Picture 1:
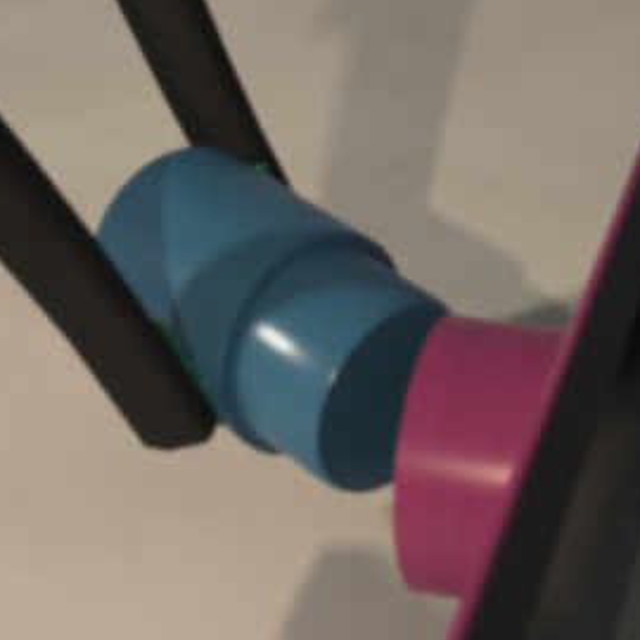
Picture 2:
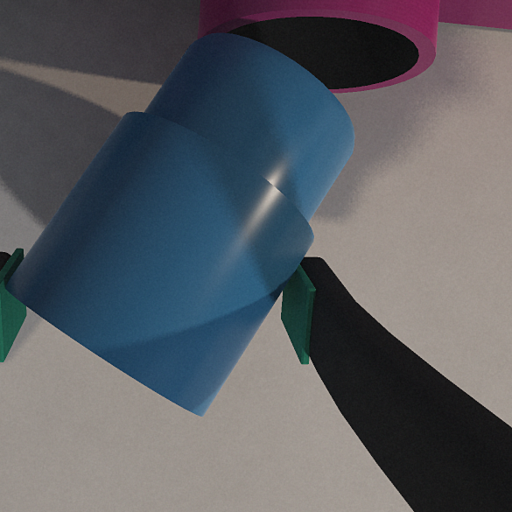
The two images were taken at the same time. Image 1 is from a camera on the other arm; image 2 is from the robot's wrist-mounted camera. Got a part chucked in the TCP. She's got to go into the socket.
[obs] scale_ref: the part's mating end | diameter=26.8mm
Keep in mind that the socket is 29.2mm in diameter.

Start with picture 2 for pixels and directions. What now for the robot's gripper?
Swing the part's back end 27 degrees right and 10 degrees away from the camera, pivoting on its tip. Move the part 5.1 mm right and 3.7 mm away from the camera. Then slide it straight in.
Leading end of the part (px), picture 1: x=395, y=402
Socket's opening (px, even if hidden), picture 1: x=437, y=456
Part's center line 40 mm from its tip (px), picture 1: x=194, y=265
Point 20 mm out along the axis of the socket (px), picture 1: x=284, y=432
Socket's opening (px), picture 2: x=312, y=58
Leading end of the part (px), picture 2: x=273, y=97
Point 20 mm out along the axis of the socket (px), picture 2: x=302, y=196
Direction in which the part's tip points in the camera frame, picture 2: [0.54, -0.83, 0.13]
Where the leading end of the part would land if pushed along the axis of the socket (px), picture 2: x=277, y=47
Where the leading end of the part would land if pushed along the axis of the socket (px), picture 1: x=449, y=410
